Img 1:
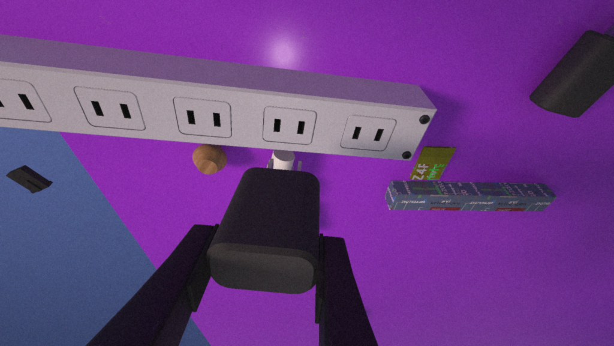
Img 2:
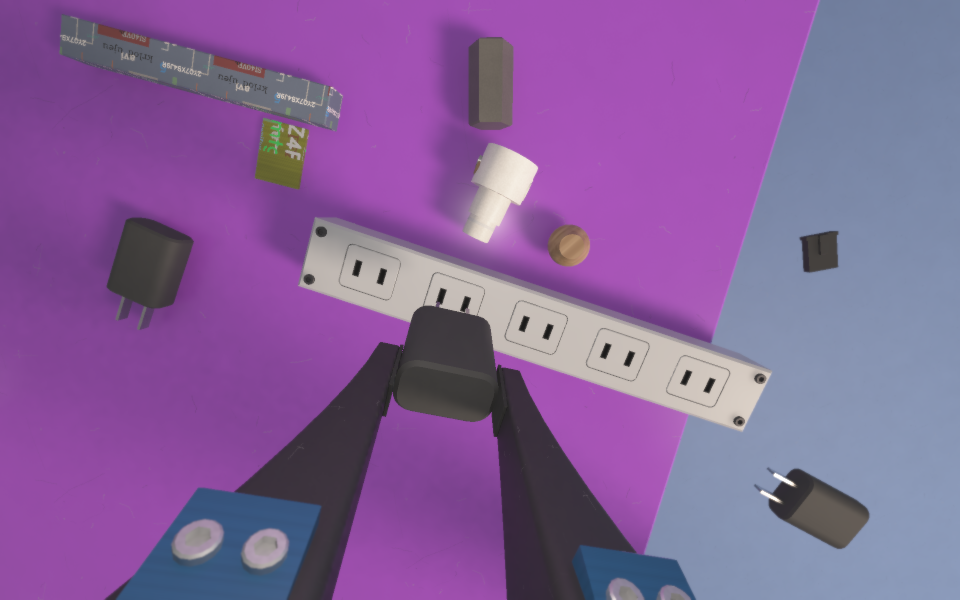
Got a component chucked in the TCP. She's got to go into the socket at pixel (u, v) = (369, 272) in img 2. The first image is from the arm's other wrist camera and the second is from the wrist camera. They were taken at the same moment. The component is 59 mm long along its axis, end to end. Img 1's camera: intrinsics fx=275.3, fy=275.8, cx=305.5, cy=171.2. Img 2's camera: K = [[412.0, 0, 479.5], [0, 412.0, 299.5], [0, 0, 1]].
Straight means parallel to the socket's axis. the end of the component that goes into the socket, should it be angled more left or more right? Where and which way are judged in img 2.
right
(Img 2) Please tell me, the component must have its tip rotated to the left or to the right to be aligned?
To the right.
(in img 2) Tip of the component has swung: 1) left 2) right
1
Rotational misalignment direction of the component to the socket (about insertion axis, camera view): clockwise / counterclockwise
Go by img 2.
counterclockwise
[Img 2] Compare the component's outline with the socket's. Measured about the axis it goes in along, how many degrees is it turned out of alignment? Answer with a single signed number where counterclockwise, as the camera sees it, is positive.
+4 degrees
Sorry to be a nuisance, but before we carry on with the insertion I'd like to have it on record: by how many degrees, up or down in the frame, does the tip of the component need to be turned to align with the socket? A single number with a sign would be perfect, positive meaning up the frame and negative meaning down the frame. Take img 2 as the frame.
-12°
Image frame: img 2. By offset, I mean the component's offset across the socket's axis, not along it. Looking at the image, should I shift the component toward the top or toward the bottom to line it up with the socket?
Shift it toward the top of the image.
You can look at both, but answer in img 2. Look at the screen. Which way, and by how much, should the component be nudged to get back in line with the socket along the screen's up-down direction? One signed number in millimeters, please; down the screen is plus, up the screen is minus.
-13 mm
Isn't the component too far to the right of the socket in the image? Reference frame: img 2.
Yes
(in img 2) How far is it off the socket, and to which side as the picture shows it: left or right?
43 mm to the right
